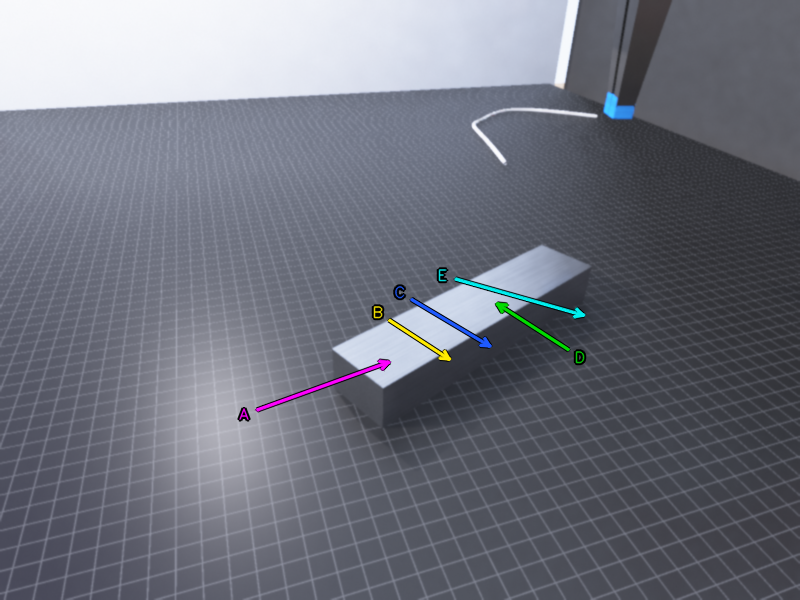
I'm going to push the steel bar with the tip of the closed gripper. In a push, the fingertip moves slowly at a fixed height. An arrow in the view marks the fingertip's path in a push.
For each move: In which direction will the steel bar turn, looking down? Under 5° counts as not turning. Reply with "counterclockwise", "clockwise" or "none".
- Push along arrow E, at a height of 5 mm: clockwise
